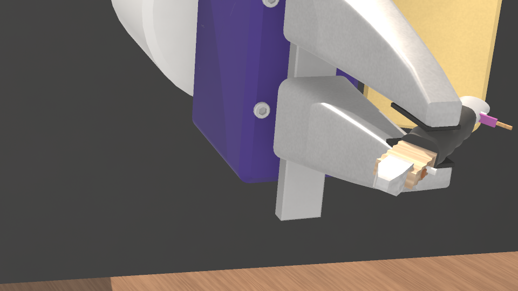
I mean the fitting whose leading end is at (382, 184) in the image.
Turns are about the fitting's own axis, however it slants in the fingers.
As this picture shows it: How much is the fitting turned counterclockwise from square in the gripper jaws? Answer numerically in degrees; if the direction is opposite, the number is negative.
-7
